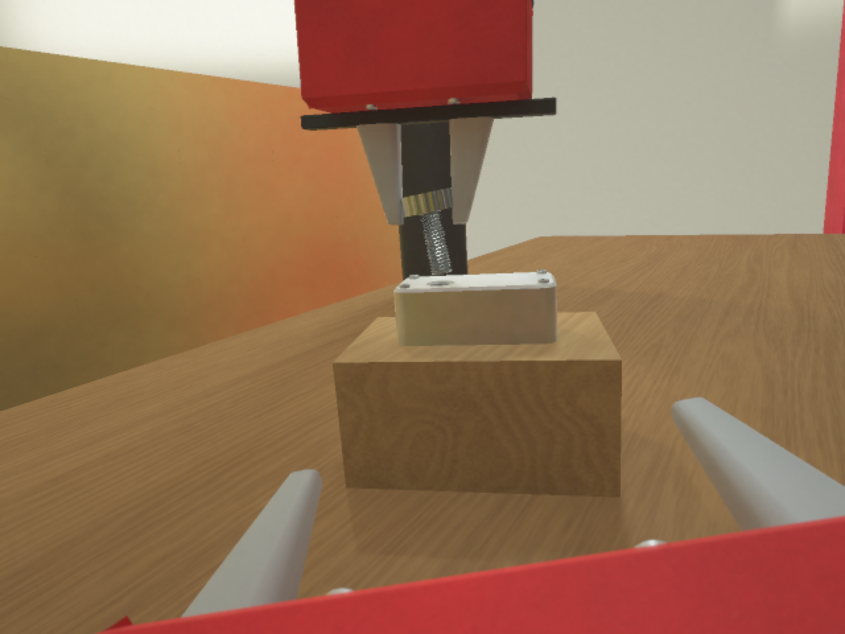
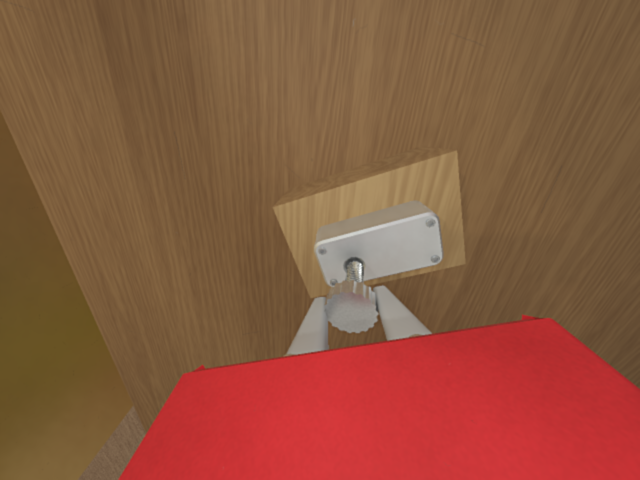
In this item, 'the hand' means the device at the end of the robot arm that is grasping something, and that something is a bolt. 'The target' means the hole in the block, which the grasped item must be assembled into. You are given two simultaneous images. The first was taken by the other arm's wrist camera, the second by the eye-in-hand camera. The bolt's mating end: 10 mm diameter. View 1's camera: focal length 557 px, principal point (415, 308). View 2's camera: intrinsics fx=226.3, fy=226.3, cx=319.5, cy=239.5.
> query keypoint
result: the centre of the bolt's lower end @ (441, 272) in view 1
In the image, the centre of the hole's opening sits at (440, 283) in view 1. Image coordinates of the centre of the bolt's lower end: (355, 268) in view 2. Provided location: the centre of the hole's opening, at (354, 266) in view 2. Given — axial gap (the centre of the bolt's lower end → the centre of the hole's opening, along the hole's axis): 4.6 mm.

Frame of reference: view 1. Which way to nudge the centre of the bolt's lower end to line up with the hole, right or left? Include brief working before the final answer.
Tip at (441, 272), hole at (440, 283)
Gap along the axis ≈ 4.6 mm
Pushed straight in, it lands at (442, 282)
Its miss has a component of 2.1 px right
Scale that way ≈ 2.17 px/mm
Offset = 2.1 / 2.17 = 1.0 mm
Final answer: Left
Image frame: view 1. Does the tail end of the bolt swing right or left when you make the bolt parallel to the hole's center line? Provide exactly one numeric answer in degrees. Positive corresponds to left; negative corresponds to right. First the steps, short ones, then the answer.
Tip at (441, 272)
30 mm back along its center line: (428, 207)
If it were straight, that would be at (437, 206)
The difference has a component of 9.2 px left
At about 2.22 px/mm, that's 9.2 / 2.22 = 4.1 mm
Its tail end leans asin(4.1 / 30) = 8° that way, so its tip points right
Final answer: -8
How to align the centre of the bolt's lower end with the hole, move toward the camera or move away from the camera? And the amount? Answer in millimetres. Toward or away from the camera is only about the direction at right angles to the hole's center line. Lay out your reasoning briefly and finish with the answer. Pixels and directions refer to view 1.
View 1: tip at (441, 272), hole at (440, 283)
View 2: tip at (355, 268), hole at (354, 266)
Let g be the gap along the axis, d the offset away from view 1's camera, and s the offset to the right in view 1
s ≈ 1.0 mm
In view 1 it looks 4.8 mm out along the axis: 0.98 g + 0.18 d = 4.8
In view 2 it looks 1.2 mm out along the axis: 0.52 g - 0.82 d - 0.23 s = 1.2
Solving: g = 4.7 mm, d = 1.2 mm
Final answer: Toward, 1.2 mm
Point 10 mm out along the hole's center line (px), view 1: (439, 261)
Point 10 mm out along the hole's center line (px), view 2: (355, 275)
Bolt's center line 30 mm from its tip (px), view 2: (351, 303)
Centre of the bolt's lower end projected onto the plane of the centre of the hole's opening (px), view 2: (355, 264)
